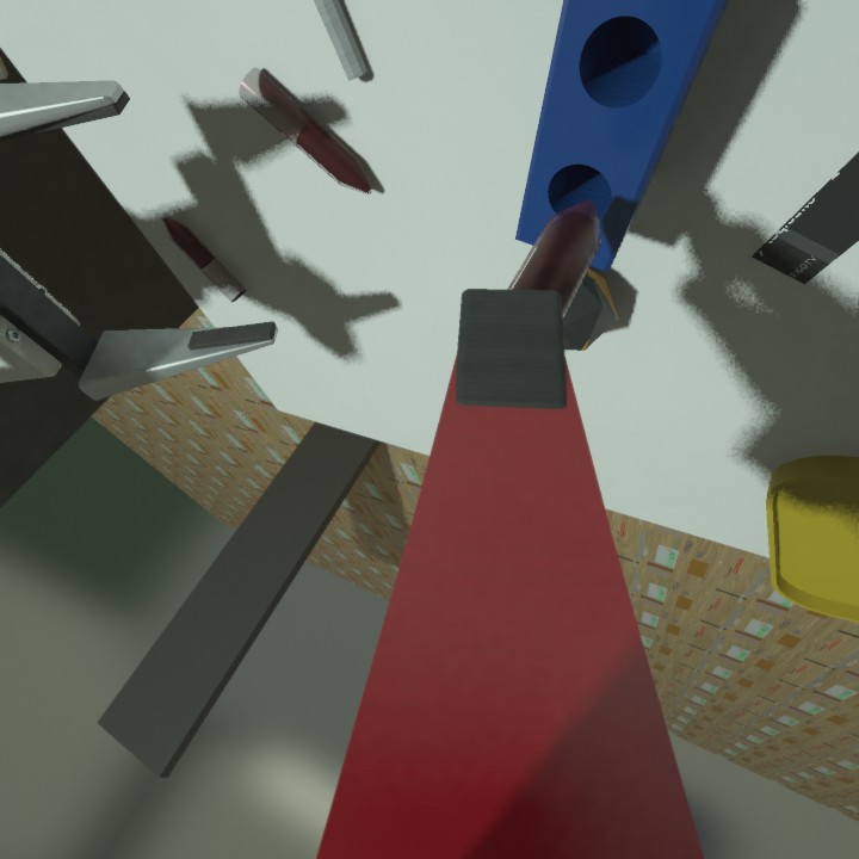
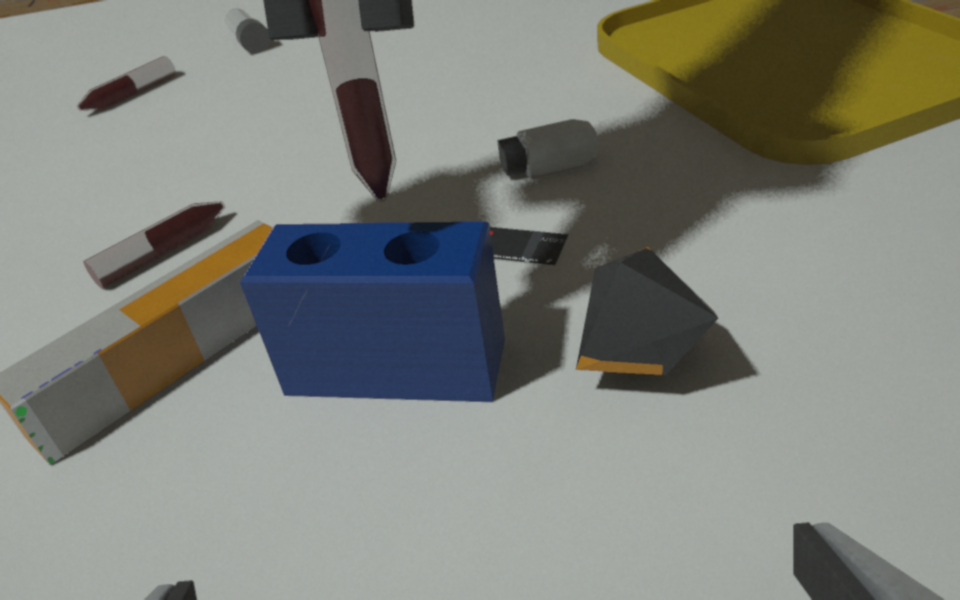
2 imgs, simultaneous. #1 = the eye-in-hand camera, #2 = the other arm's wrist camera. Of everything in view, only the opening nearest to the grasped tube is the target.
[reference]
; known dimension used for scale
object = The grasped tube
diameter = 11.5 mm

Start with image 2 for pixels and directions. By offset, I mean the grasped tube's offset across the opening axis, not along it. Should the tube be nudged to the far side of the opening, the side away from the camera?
No
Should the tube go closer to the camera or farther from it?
Closer
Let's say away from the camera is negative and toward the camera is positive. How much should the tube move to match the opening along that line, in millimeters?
+6.5 mm
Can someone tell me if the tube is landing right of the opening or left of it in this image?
It's landing left of it.
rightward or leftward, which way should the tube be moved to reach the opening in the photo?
rightward
